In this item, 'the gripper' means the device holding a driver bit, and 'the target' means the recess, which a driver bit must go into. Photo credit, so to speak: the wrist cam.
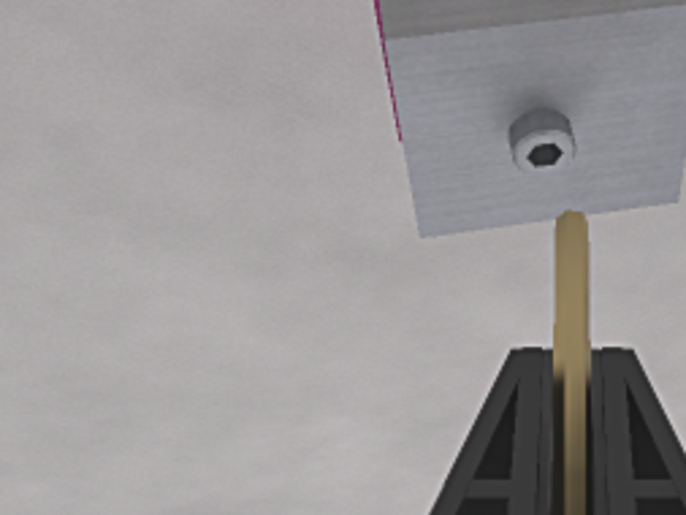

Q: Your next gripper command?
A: Tilt the driver bit's tail end 10 degrees to the right and 8 degrees away from the viewer, pivoting on its tip. Twist it 11 degrees anticlockwise, as seen from its tail end. Move the driver bit 1.4 mm to the left. Then slide it straight in.
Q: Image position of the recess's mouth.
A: (544, 155)
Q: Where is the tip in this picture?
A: (572, 220)
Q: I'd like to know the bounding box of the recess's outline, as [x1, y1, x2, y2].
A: [527, 142, 562, 167]
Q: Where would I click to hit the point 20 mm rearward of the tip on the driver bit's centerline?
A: (572, 353)
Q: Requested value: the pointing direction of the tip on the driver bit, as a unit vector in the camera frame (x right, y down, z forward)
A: [0.00, -0.78, 0.63]
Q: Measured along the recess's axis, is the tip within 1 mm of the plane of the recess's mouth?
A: no
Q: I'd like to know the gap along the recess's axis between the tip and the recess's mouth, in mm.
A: 11.0 mm
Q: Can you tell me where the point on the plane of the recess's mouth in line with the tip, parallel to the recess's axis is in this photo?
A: (555, 151)
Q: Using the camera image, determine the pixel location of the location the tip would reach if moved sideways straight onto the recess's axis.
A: (560, 223)
